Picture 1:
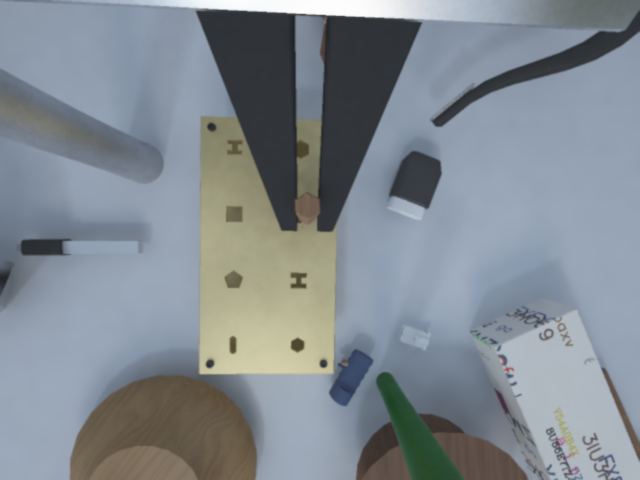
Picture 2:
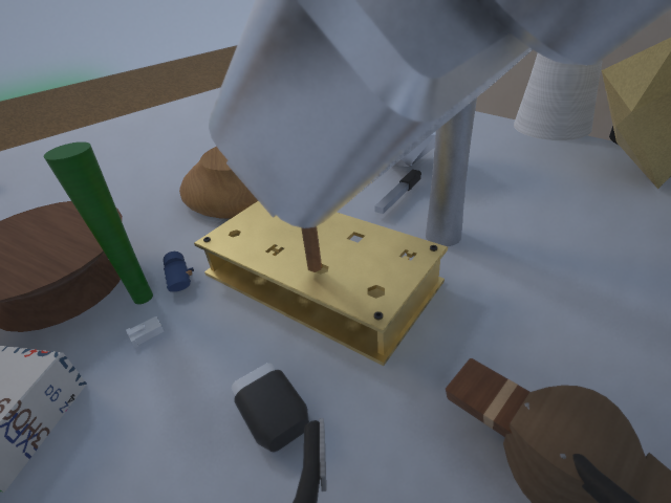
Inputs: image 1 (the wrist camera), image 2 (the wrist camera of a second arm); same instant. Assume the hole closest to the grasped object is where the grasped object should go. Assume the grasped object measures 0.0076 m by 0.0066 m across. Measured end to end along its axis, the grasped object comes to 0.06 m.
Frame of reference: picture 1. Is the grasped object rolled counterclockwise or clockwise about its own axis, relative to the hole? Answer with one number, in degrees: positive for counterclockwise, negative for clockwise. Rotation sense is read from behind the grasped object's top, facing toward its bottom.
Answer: 4
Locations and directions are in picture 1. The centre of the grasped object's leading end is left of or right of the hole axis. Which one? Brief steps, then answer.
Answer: Bottom at [307, 216], hole at [299, 215]
Gap along the axis ≈ 3.1 mm
Pushed straight in, it lands at [307, 217]
Its miss has a component of 7.7 px right
Scale that way ≈ 2.06 px/mm
Offset = 7.7 / 2.06 = 3.7 mm
Answer: right
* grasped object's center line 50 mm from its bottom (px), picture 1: [307, 208]
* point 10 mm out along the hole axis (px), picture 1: [299, 214]
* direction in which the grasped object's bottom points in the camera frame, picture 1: [-0.04, -0.03, 1.00]
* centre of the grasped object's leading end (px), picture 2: [315, 268]
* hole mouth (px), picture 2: [321, 269]
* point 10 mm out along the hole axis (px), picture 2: [319, 253]
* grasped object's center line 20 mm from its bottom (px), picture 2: [310, 235]
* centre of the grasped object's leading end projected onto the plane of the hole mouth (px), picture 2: [315, 272]
